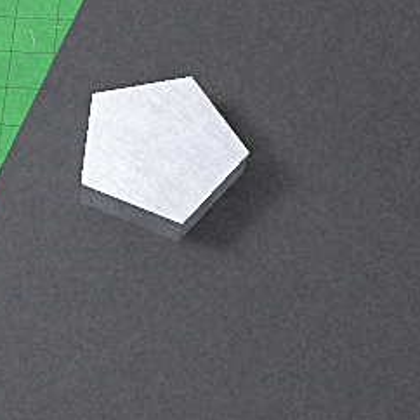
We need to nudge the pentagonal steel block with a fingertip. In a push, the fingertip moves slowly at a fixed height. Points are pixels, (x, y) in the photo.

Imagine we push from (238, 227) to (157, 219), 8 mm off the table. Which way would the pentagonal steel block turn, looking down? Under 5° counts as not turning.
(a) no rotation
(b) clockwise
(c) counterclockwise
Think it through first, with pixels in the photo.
In the photo, it goes mostly left.
The center of mass is at (157, 154).
The push's line passes below the center of mass.
Pushing left, below the center of mass, turns it clockwise.
Answer: b
